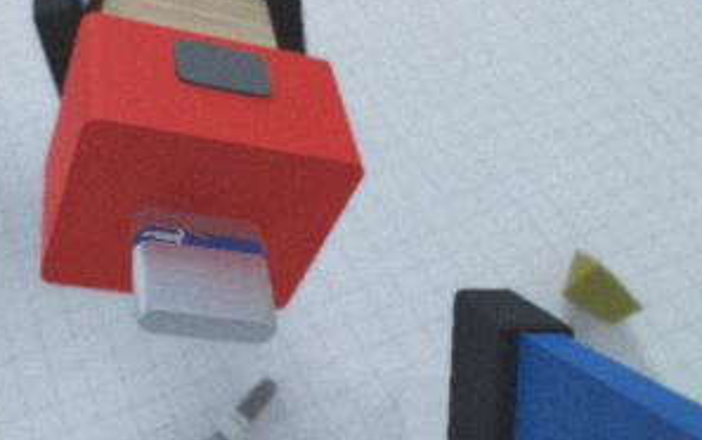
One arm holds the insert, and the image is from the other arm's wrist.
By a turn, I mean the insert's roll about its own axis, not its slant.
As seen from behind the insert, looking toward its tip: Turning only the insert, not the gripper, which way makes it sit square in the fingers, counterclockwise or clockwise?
Clockwise
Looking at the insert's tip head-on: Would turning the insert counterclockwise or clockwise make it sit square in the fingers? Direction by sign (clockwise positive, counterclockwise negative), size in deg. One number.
-26
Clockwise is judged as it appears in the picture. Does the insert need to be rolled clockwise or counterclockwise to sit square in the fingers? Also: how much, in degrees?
Counterclockwise, 26°
